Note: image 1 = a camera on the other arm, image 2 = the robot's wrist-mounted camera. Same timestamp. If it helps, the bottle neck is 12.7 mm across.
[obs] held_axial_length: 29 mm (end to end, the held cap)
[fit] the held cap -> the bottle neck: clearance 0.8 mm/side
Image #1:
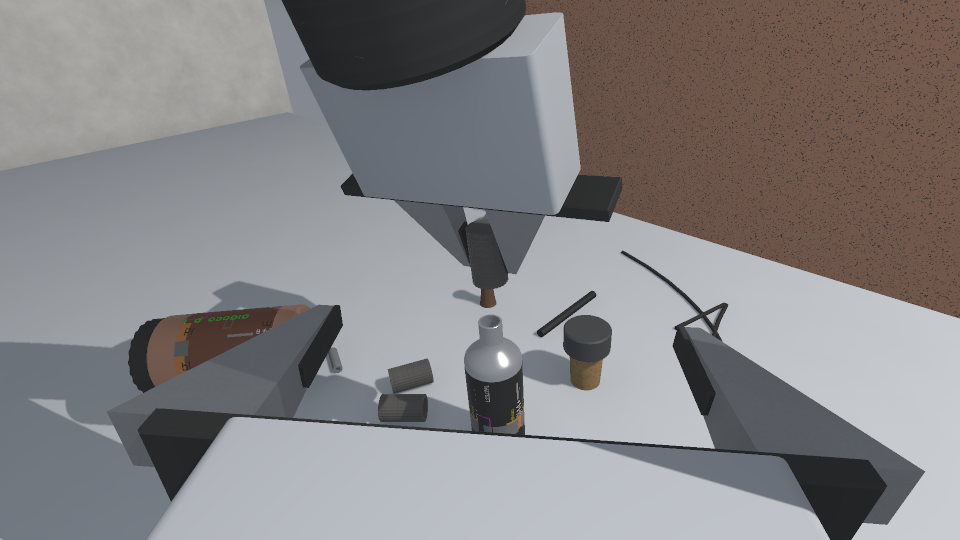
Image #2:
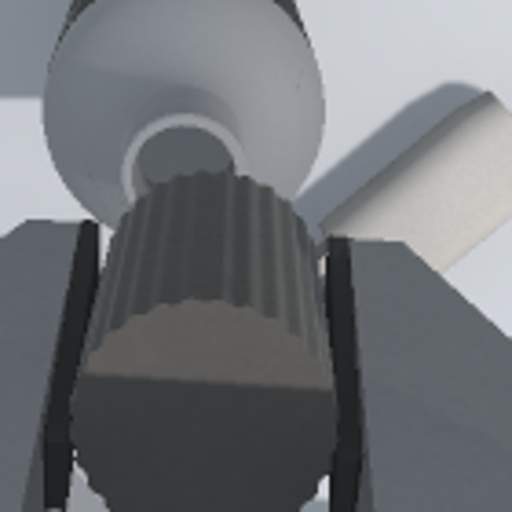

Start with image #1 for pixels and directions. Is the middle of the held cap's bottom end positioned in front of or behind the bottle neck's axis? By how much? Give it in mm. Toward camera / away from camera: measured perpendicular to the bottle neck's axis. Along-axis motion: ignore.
in front, 2 mm

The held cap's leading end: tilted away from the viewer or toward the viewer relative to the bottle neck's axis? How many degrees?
toward, 1°

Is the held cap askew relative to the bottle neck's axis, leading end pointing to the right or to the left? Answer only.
right

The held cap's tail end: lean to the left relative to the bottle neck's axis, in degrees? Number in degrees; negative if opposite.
2
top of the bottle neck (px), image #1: [490, 321]
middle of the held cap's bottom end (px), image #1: [490, 280]
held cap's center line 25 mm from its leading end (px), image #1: [485, 234]
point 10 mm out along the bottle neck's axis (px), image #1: [488, 305]
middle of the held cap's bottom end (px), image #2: [211, 272]
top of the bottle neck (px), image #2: [183, 176]
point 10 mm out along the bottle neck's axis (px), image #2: [183, 206]
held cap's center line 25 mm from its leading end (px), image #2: [204, 398]
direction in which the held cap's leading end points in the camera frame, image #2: [0.06, -0.22, 0.97]
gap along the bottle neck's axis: 26 mm
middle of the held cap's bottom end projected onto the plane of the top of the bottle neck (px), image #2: [207, 181]
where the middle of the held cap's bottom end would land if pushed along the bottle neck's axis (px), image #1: [493, 322]
